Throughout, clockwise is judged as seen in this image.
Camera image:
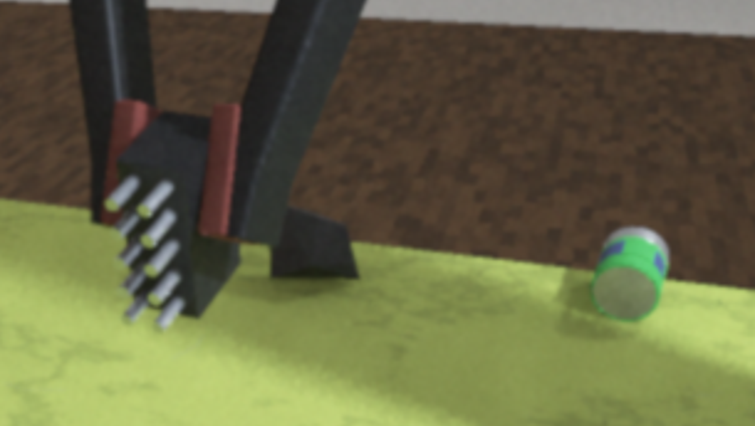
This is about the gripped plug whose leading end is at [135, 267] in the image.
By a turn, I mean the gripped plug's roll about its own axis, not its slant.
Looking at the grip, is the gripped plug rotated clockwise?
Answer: yes
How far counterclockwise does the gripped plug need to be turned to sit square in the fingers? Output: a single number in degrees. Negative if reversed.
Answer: 6
